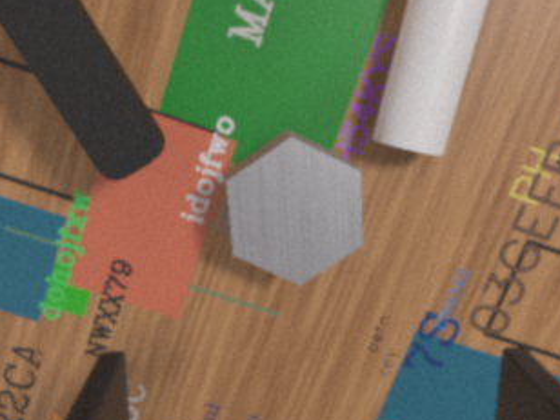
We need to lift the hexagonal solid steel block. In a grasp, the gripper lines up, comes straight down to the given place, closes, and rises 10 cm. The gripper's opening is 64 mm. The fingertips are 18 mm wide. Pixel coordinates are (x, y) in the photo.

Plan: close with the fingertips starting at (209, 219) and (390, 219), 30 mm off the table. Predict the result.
The fingers miss it, and close on air.
